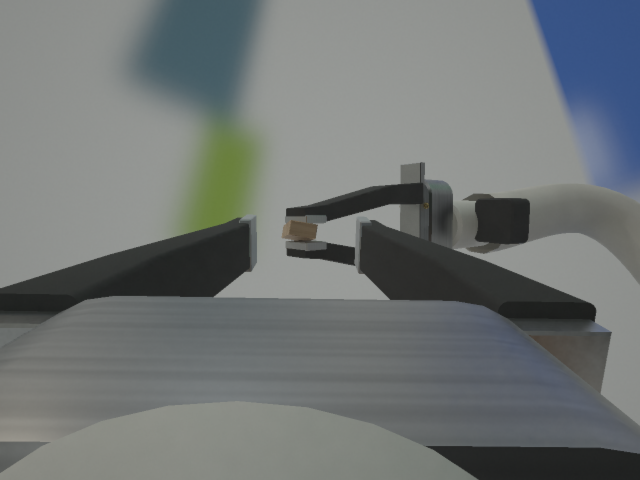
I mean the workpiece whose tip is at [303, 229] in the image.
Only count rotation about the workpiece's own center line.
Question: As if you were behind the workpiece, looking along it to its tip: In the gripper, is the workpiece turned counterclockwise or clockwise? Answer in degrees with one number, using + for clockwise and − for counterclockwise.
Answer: -11
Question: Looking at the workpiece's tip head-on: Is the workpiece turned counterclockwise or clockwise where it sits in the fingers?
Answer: Clockwise
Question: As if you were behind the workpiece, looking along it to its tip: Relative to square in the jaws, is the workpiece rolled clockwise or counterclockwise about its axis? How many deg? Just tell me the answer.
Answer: 11° counterclockwise
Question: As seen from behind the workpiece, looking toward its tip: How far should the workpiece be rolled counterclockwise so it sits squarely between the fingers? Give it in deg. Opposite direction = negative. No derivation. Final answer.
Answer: -11
